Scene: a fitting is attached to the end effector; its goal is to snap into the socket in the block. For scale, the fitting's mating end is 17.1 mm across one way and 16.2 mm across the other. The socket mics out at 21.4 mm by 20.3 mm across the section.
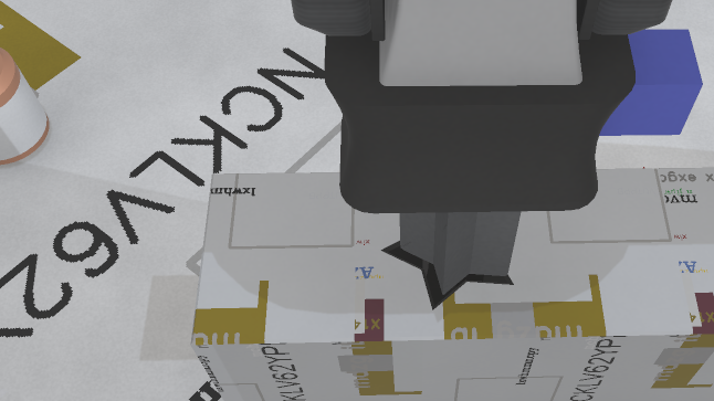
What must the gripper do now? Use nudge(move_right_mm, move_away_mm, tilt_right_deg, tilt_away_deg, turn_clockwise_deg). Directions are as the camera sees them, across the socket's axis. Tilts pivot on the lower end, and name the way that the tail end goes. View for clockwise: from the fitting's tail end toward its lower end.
nudge(-0.9, 7.0, 0, 0, 0)

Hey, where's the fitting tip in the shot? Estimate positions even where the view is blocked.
(458, 249)

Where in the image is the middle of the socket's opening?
(452, 249)

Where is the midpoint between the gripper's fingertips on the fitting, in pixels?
(479, 19)

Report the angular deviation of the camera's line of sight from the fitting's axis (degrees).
32.0

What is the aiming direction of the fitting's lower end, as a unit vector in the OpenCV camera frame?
[-0.03, 0.47, 0.88]

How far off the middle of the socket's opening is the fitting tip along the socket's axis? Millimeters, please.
11.3 mm

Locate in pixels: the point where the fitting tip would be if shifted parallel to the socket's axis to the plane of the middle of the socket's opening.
(454, 284)

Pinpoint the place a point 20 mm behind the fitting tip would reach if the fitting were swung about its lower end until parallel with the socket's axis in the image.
(465, 169)

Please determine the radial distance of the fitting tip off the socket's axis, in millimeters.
7.0
